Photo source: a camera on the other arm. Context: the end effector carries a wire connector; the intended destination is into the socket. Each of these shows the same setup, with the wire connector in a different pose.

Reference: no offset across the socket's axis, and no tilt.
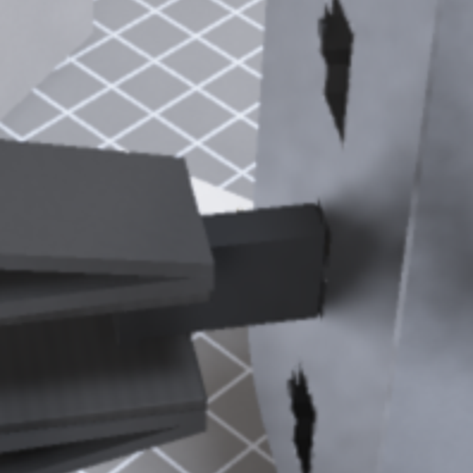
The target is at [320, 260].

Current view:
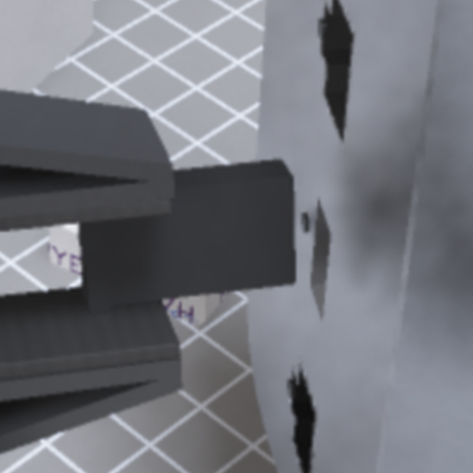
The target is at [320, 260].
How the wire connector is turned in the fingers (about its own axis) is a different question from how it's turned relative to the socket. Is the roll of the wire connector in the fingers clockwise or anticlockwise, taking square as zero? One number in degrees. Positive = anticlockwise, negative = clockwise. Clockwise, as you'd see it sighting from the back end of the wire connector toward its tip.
0
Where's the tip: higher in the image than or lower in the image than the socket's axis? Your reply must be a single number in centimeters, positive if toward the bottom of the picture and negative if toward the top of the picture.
-0.40
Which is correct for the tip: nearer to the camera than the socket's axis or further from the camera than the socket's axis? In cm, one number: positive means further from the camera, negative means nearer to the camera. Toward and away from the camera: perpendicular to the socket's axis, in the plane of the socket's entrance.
-0.33
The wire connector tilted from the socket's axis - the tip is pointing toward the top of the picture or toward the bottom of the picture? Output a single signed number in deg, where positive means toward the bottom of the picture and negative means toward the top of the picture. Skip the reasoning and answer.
0
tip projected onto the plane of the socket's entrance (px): [322, 217]

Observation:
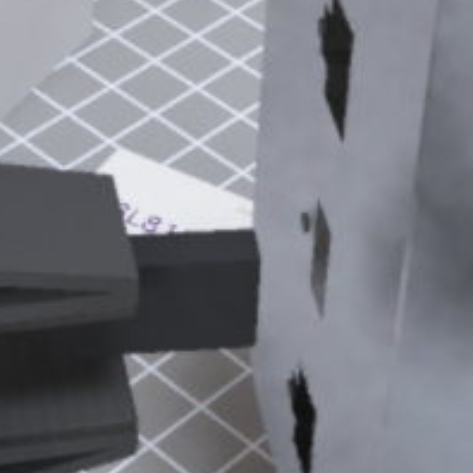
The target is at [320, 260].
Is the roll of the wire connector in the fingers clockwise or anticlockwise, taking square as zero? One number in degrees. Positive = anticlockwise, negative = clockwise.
0
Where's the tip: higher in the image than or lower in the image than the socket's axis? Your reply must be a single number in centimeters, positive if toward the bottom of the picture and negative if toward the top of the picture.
0.19
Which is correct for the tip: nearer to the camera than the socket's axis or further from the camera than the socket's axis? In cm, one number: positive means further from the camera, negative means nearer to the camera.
-0.16
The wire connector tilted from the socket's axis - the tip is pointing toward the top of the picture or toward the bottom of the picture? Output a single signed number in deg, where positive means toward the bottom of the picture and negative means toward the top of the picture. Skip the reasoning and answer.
3
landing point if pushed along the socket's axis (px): [326, 280]

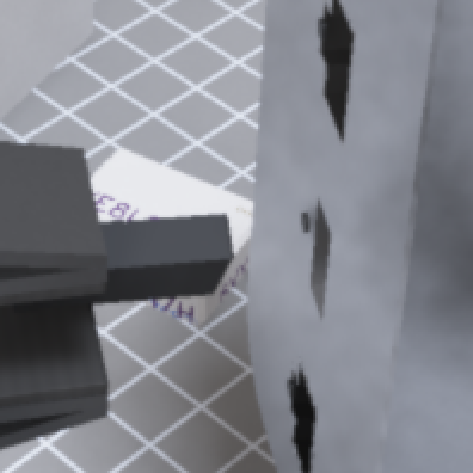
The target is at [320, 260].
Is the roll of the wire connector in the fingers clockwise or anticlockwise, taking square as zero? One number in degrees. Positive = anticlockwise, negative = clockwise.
-28
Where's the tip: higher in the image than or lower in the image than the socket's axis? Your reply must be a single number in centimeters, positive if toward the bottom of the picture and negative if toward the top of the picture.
-0.16
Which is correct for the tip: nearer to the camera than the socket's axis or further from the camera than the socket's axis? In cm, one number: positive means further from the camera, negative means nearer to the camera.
0.10
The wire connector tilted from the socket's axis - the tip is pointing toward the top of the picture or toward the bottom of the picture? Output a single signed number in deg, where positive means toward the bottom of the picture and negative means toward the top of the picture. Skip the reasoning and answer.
2
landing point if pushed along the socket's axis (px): [316, 244]

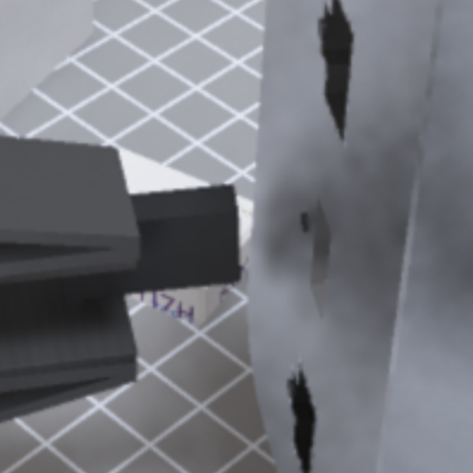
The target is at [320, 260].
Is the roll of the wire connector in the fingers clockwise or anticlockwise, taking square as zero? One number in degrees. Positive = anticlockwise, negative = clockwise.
0
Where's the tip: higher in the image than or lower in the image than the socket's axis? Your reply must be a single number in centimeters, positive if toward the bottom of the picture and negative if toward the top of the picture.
-0.37
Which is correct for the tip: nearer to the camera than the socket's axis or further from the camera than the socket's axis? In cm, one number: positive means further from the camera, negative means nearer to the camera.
3.20
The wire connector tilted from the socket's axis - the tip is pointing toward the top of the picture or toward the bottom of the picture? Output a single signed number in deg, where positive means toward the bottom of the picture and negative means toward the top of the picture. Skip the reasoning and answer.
0
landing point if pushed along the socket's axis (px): [255, 231]

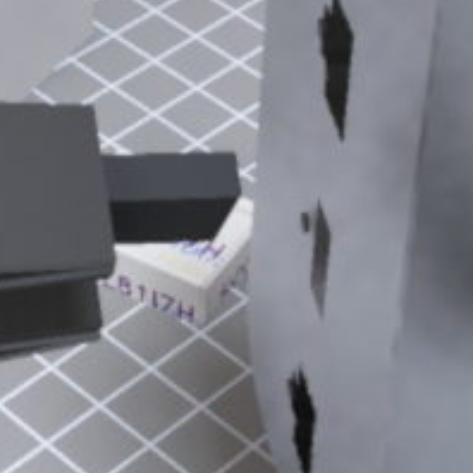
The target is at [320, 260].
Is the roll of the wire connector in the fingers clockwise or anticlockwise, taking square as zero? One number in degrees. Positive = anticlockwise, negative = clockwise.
0
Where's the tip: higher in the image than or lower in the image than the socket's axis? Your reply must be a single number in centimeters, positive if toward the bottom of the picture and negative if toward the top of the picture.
-0.69
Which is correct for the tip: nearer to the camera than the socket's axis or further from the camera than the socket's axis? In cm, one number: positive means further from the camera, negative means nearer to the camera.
-0.47
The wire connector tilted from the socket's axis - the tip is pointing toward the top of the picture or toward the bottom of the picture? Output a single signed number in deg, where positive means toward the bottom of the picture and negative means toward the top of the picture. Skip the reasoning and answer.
4
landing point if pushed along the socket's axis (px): [322, 186]

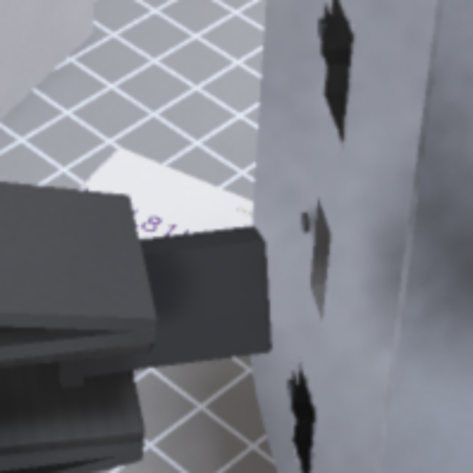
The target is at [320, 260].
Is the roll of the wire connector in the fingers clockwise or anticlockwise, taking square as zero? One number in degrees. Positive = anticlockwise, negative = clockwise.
30
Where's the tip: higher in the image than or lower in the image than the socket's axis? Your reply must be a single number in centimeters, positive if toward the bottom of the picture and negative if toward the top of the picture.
0.20
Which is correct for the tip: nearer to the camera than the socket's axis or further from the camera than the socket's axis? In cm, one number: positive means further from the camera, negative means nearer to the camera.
-0.41
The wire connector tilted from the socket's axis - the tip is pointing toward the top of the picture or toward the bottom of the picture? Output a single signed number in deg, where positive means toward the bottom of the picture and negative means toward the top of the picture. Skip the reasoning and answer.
-1
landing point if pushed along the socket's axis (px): [332, 280]

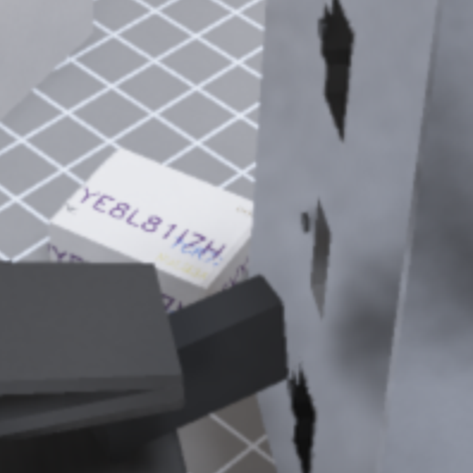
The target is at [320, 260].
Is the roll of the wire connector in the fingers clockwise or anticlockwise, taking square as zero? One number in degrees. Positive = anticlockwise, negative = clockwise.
0
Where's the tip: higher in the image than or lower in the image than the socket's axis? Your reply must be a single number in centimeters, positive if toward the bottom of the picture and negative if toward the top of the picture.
0.58
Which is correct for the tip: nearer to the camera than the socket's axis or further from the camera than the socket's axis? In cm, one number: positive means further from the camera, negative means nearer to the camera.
0.64
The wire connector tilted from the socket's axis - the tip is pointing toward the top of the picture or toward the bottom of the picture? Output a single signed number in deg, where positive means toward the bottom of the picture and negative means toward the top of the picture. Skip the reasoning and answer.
-16
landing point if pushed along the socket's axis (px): [313, 321]
